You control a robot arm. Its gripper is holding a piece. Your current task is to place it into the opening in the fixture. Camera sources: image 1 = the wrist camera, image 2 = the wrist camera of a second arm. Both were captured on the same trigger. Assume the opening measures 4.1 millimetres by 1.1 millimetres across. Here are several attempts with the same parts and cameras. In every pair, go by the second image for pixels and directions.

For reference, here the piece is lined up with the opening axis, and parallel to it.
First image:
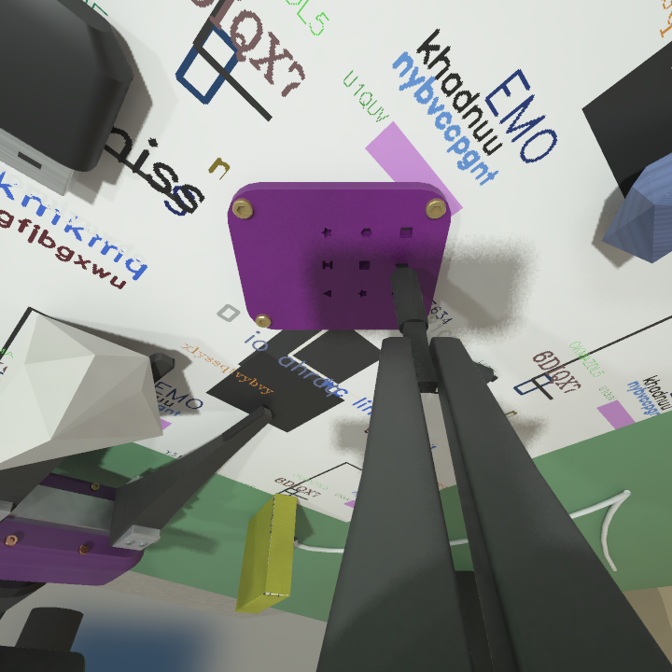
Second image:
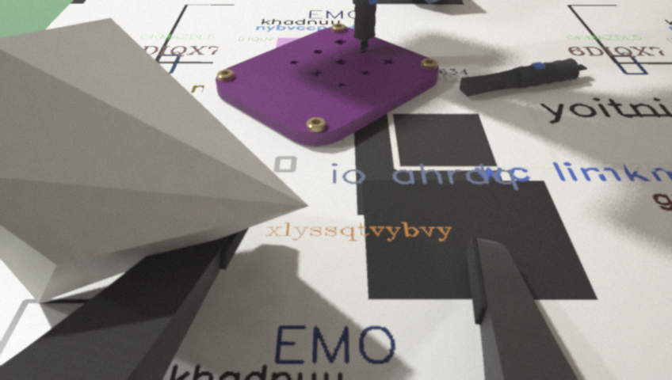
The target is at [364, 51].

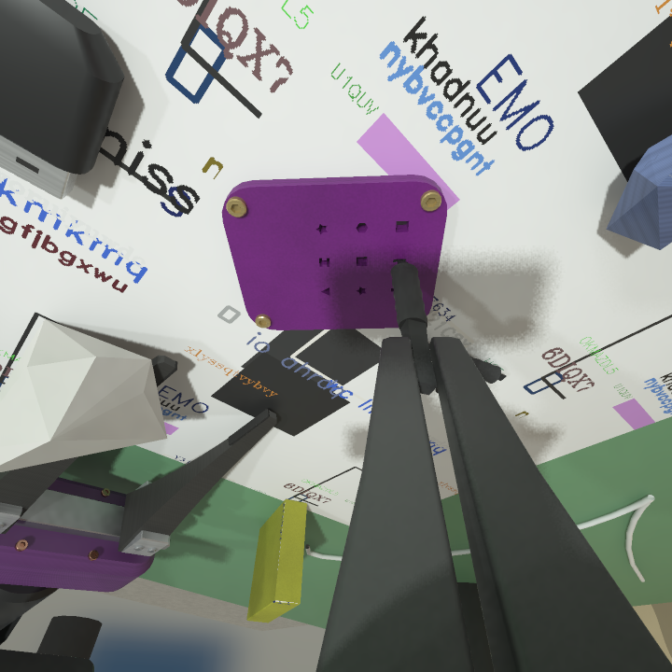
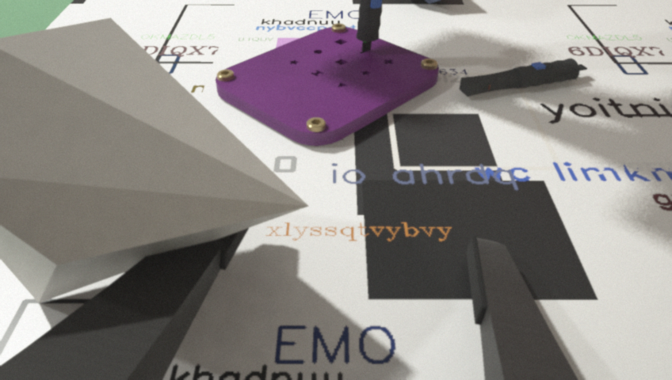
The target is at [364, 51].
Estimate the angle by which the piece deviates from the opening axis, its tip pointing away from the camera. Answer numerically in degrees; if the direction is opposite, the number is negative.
3

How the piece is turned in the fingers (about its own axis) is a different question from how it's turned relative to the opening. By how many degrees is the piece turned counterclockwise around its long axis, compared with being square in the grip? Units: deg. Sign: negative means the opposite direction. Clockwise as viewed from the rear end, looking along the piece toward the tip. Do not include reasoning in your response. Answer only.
-18

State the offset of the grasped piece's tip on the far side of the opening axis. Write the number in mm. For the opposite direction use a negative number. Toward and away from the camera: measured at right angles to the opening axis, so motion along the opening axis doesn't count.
0.6

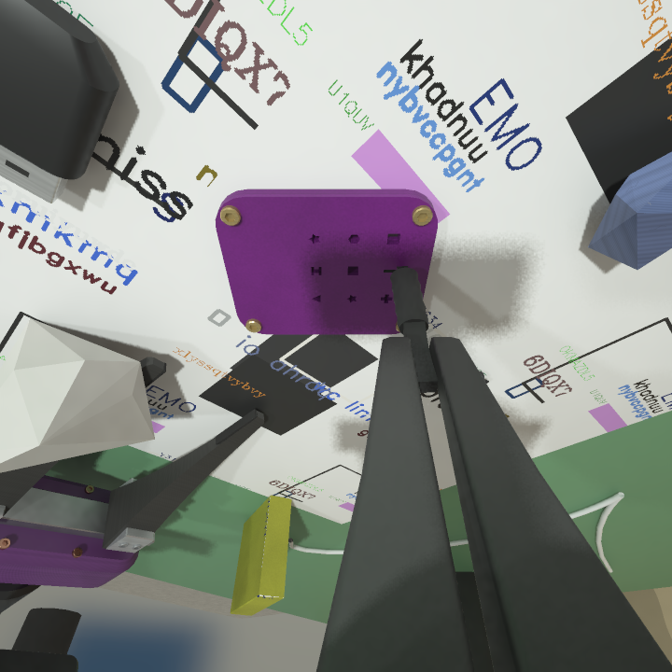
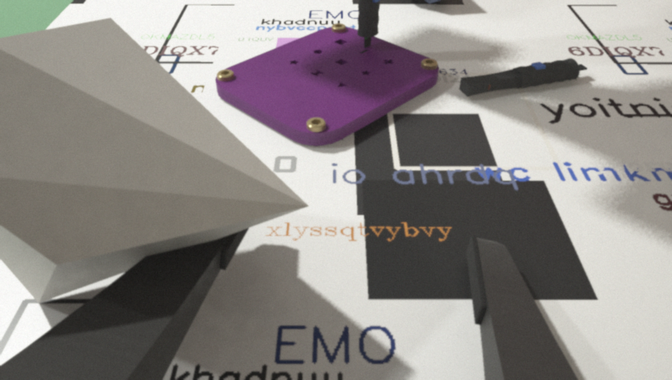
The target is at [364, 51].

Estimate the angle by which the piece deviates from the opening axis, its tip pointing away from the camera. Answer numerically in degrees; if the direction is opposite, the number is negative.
0

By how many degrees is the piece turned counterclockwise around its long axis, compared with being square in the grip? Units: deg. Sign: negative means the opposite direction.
4

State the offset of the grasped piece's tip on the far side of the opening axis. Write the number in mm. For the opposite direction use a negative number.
4.0

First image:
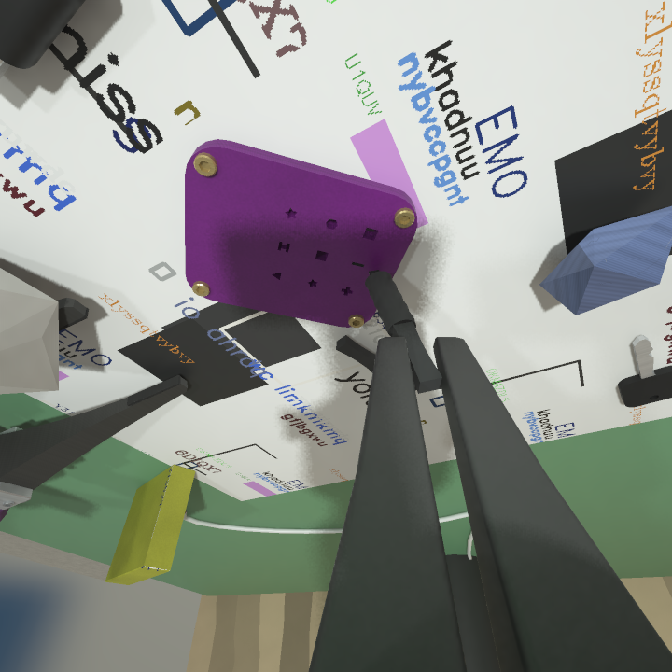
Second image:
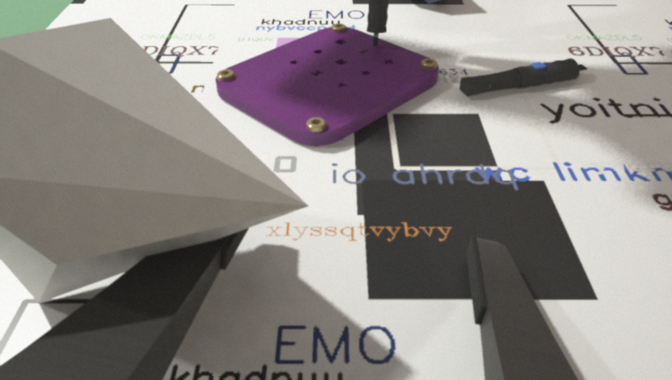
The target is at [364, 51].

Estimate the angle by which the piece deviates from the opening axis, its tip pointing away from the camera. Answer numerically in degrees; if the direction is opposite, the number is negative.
-14

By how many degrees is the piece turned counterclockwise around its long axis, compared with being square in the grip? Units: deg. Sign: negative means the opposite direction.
3

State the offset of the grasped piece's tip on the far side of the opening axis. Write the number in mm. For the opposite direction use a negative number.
3.8

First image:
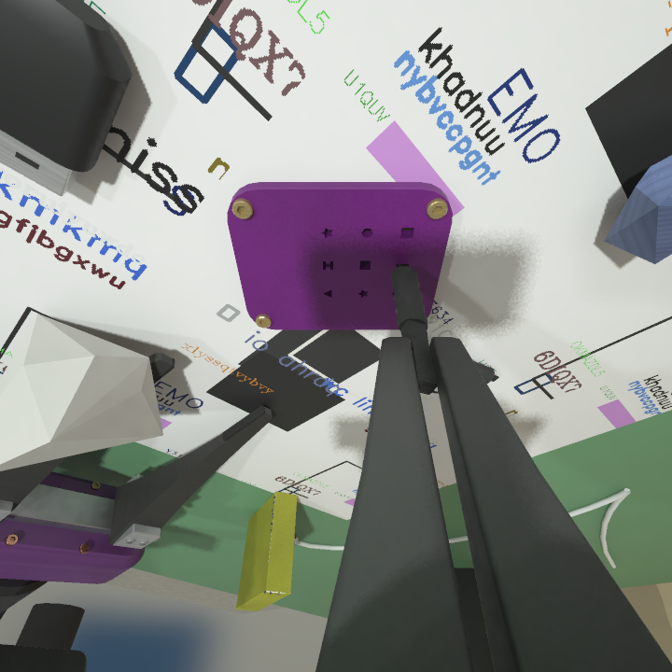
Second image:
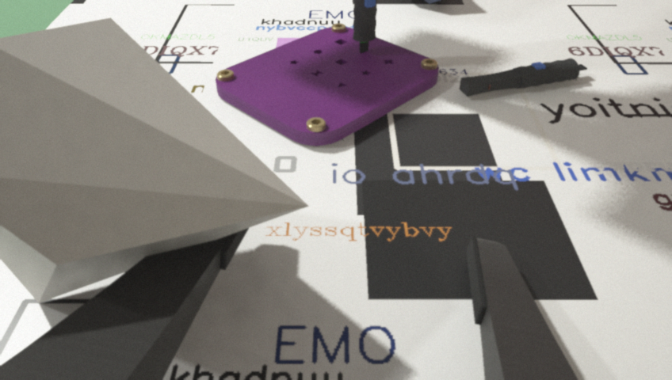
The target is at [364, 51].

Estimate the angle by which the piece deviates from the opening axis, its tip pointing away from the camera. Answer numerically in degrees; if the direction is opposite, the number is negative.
1

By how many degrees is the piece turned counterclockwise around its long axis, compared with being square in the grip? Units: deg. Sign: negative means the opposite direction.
-20

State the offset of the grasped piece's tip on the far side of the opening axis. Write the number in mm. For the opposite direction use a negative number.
0.0
